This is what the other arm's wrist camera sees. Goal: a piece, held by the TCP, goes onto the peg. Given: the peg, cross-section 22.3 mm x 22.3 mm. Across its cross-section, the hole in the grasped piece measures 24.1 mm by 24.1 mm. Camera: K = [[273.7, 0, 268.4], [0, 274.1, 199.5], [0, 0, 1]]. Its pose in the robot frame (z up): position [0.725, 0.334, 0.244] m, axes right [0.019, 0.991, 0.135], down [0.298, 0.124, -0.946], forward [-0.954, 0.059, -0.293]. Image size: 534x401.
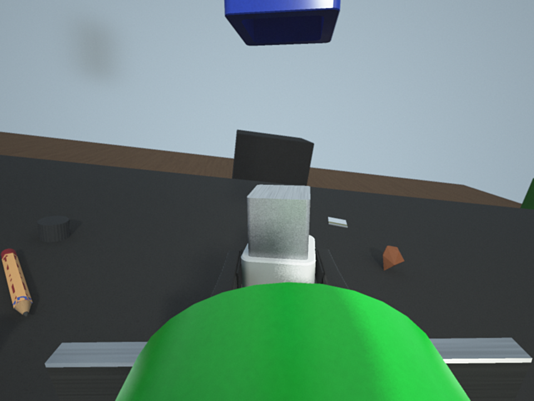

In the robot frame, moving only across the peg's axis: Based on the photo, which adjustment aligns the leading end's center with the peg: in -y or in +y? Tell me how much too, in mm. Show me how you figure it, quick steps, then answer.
Move right ≈ -0.8 mm, along [0.07, 0.99, 0.14]
Move away from the camera ≈ 2.1 mm, along [-1.00, 0.07, -0.03]
y: -0.8 × 0.99 + 2.1 × 0.07 = -0.6 mm
Final answer: -y, 0.6 mm

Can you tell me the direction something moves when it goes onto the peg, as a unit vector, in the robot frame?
[0.04, 0.14, -0.99]

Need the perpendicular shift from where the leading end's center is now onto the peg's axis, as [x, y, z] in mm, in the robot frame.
[-2.1, -0.7, -0.2]

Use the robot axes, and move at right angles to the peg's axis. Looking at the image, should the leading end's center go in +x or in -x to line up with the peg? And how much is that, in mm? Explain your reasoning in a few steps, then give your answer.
Move right ≈ -0.8 mm, along [0.07, 0.99, 0.14]
Move away from the camera ≈ 2.1 mm, along [-1.00, 0.07, -0.03]
x: -0.8 × 0.07 + 2.1 × -1.0 = -2.2 mm
Final answer: -x, 2.2 mm

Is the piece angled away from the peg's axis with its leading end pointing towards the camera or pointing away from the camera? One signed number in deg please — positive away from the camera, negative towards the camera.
0

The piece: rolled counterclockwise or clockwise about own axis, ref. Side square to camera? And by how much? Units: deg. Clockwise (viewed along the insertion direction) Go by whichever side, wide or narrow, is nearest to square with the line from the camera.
Clockwise, 5°

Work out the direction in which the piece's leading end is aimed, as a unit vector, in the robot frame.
[0.04, 0.14, -0.99]
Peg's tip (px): [280, 191]
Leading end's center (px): [284, 31]
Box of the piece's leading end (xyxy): [222, 8, 341, 46]
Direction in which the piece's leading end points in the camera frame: [0.00, 0.96, 0.26]
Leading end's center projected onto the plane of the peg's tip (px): [283, 192]
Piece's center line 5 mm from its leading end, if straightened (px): [284, 13]
